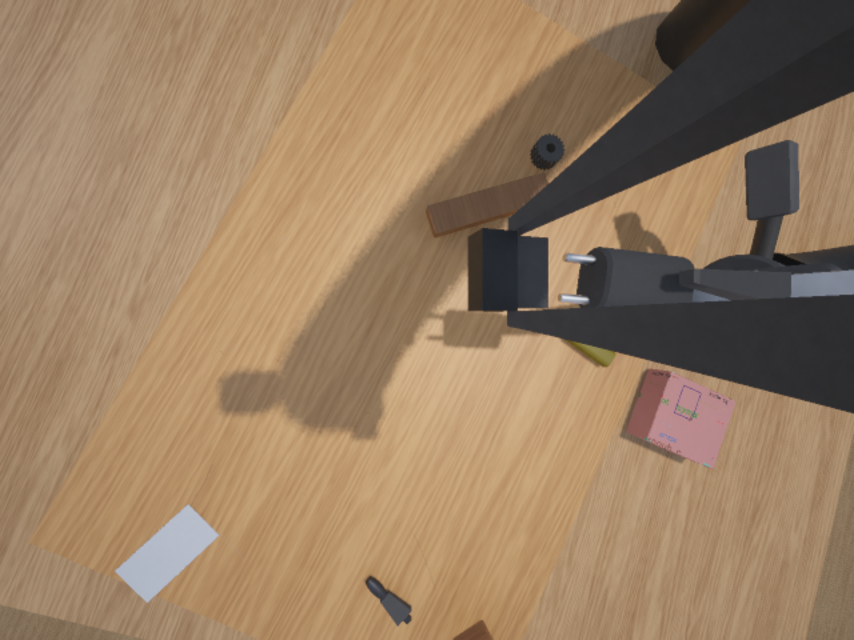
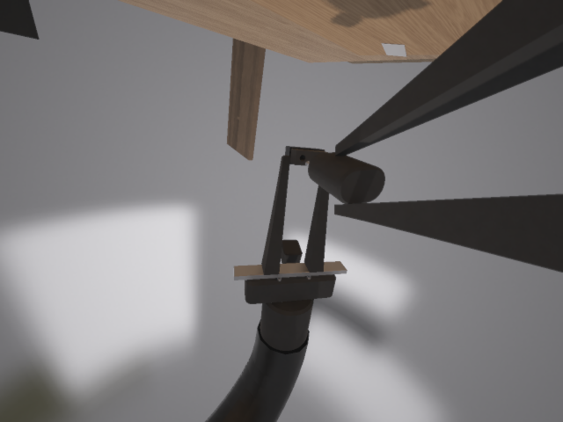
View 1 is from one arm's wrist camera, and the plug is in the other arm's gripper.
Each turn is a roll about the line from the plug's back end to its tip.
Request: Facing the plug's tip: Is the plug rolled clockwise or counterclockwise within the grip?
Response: clockwise

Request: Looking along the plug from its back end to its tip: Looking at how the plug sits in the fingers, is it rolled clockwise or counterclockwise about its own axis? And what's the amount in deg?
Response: 8° counterclockwise

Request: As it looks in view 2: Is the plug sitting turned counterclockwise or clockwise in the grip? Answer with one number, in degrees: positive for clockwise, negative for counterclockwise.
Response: -8

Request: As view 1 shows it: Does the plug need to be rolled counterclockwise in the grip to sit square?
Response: yes
